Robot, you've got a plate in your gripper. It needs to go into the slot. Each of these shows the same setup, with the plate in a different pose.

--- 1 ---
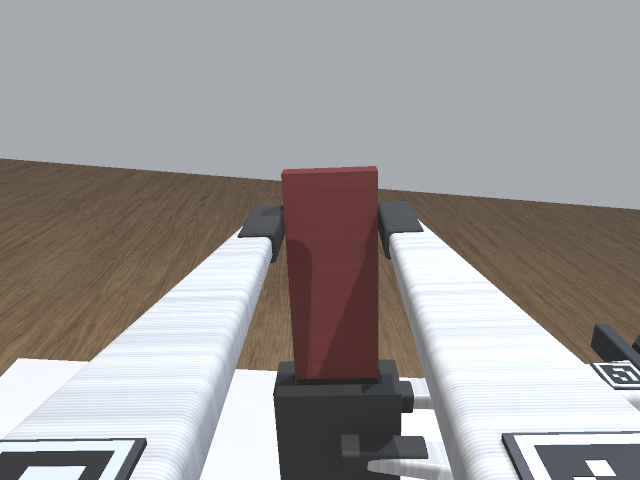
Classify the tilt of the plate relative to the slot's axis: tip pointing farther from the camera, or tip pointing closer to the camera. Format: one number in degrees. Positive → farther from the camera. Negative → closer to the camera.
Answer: 0
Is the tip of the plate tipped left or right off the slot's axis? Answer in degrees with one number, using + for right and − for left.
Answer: 0
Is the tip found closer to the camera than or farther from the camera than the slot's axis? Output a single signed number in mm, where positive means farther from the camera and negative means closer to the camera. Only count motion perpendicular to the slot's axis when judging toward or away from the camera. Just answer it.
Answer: 0.0

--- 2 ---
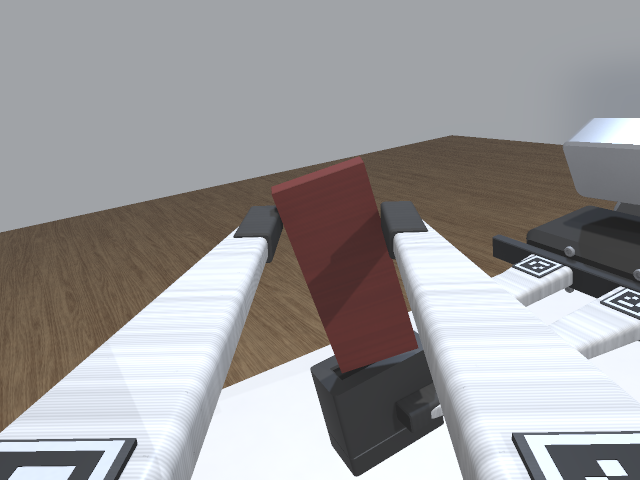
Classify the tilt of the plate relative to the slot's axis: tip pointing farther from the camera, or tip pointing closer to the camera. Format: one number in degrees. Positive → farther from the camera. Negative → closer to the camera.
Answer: 3
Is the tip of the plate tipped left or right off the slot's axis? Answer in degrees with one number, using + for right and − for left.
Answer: 6
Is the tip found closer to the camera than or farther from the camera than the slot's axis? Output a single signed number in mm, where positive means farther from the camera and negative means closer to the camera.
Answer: -5.9

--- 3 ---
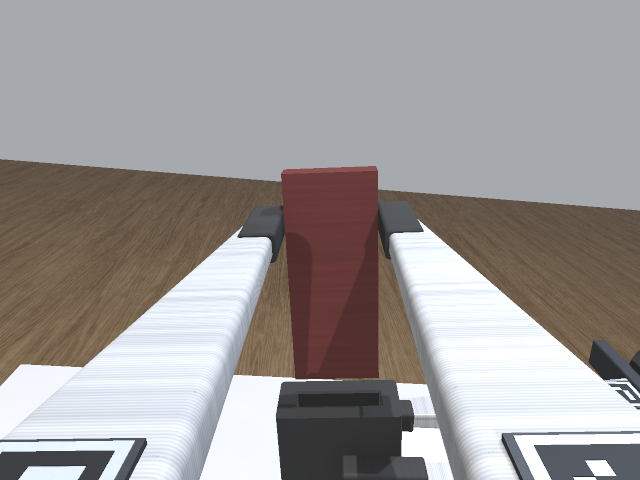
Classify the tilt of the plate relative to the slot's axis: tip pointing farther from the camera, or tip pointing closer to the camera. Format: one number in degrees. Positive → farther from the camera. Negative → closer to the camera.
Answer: 0
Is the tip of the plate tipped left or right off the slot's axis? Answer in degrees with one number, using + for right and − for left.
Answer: 0
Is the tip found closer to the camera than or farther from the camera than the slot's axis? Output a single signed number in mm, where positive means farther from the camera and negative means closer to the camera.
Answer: -0.1

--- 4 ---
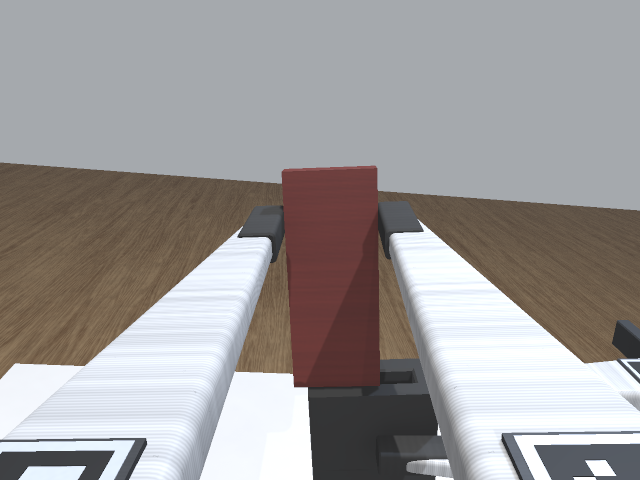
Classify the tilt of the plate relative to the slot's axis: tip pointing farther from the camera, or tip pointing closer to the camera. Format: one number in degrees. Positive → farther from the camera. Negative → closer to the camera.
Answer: -6
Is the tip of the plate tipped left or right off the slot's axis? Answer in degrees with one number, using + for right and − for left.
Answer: 0
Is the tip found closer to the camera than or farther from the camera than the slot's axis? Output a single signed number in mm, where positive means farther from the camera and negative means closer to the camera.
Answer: -3.3

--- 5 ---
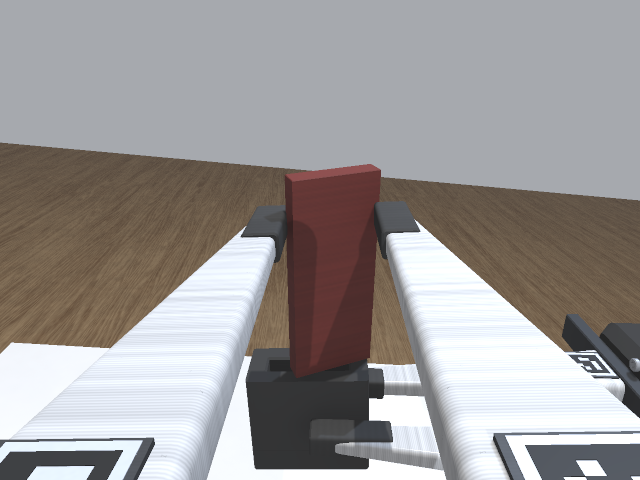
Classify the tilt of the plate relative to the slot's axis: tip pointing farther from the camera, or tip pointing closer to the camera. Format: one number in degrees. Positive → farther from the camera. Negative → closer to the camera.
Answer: 5
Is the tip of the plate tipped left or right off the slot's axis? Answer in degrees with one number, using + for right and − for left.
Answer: -2
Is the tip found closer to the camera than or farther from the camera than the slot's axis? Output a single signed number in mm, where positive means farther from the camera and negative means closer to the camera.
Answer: -0.5

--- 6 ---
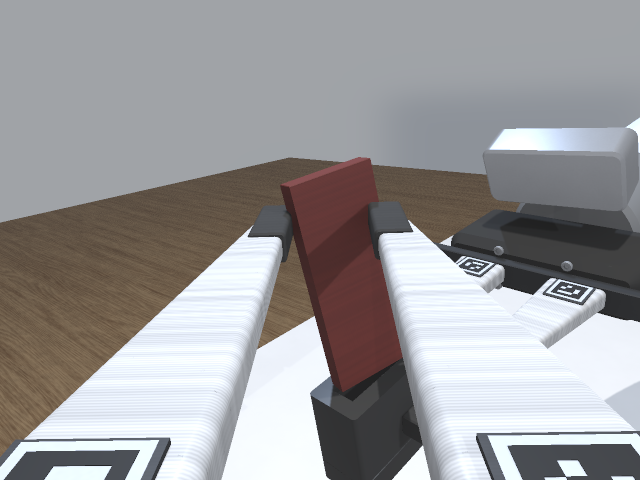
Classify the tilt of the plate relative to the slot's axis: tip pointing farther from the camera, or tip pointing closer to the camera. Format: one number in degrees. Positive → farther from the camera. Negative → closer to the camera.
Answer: -4
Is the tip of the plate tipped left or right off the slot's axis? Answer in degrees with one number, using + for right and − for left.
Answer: 5
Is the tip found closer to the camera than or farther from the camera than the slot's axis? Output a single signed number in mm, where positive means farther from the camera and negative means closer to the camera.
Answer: -0.1
